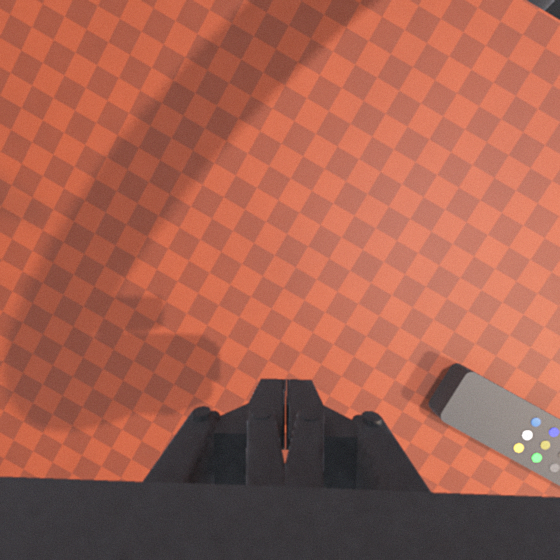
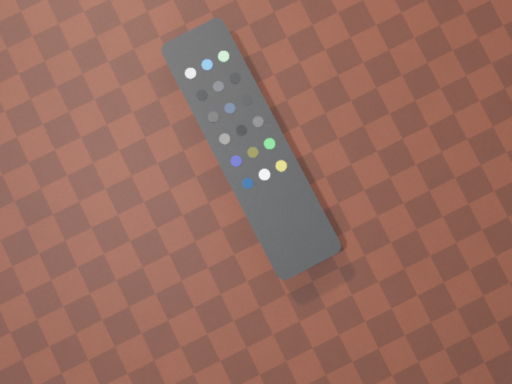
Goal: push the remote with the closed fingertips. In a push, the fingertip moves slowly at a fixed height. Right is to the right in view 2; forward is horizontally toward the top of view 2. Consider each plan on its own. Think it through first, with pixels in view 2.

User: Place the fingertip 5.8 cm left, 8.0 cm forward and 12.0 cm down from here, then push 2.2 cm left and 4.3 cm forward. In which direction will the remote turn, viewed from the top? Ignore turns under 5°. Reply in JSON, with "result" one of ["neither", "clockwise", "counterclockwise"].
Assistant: Center of mass: (250, 149)
Path: (340, 320) to (305, 254)
The line of the push goes through the center of mass.
That leaves almost no lever to turn it.
Answer: {"result": "neither"}

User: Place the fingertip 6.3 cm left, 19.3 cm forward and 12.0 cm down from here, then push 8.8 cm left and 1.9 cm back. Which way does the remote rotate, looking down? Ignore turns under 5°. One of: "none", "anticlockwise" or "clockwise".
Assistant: Center of mass: (250, 149)
Path: (330, 147) to (196, 176)
Looking along the push, its line passes 1.0 cm left of the center of mass.
Pushing on the left turns it clockwise.
Answer: clockwise

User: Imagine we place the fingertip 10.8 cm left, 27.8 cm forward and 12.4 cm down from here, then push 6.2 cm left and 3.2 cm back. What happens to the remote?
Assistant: Center of mass: (250, 149)
Path: (263, 25) to (172, 71)
Looking along the push, its line passes 7.2 cm right of the center of mass.
Pushing on the right turns it counterclockwise.
Answer: It slides, and turns counterclockwise by about 25° (seen from above).

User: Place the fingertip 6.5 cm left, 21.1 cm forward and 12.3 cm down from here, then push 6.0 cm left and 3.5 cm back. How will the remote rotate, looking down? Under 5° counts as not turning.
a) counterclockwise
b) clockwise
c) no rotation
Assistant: Center of mass: (250, 149)
Path: (327, 120) to (238, 172)
Looking along the push, its line passes 0.9 cm left of the center of mass.
Pushing on the left turns it clockwise.
Answer: b

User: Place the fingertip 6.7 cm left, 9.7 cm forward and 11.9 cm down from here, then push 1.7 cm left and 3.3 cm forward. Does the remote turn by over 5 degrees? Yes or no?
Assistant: Center of mass: (250, 149)
Path: (325, 293) to (298, 242)
The line of the push goes through the center of mass.
That leaves almost no lever to turn it.
Answer: No
